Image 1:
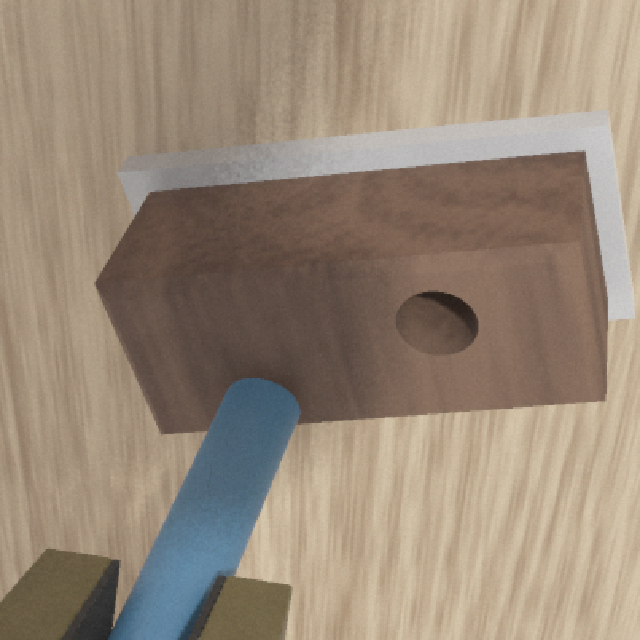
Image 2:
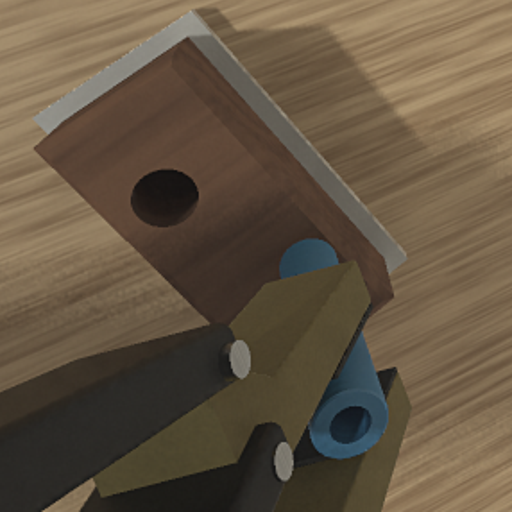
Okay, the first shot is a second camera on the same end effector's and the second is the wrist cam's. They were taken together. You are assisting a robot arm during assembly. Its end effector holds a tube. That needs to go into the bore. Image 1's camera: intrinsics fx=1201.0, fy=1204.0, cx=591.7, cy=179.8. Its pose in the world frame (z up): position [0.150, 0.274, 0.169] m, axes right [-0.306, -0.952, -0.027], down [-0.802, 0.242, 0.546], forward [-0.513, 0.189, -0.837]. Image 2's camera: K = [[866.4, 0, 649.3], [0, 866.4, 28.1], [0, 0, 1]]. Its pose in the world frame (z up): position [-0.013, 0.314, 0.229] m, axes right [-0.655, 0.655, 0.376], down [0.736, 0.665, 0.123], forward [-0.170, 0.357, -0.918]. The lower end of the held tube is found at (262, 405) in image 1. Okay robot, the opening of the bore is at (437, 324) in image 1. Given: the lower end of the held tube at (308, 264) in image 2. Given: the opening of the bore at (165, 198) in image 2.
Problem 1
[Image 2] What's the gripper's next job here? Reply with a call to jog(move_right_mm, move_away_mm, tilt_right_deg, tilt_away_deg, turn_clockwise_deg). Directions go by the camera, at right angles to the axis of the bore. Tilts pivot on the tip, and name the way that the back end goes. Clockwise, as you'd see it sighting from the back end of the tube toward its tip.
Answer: jog(-29.8, -11.9, -5, -2, 0)
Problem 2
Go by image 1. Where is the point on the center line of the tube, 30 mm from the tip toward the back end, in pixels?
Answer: (190, 568)
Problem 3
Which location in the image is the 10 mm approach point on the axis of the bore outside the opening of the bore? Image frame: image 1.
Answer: (427, 369)
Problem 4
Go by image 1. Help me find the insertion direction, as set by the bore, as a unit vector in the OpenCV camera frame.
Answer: [0.03, -0.55, 0.84]
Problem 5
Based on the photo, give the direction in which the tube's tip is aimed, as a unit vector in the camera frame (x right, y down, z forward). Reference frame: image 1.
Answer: [0.11, -0.59, 0.80]
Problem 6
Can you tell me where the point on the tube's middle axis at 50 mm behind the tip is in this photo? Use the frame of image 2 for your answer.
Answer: (340, 384)
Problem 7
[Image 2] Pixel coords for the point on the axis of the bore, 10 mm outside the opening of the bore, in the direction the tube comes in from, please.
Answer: (158, 213)
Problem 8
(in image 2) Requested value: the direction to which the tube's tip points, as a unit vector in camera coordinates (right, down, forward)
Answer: [-0.45, -0.16, 0.88]
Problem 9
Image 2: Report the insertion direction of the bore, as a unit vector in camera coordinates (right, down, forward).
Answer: [-0.38, -0.12, 0.92]
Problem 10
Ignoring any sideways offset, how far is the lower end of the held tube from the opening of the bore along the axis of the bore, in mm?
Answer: 1.7 mm
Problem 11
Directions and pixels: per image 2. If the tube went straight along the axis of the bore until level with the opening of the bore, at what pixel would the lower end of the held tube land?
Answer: (308, 261)
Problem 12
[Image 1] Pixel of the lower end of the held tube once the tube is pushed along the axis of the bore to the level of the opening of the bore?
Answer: (265, 397)
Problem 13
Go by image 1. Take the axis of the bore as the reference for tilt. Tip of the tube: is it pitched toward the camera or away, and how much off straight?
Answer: Toward, 4°
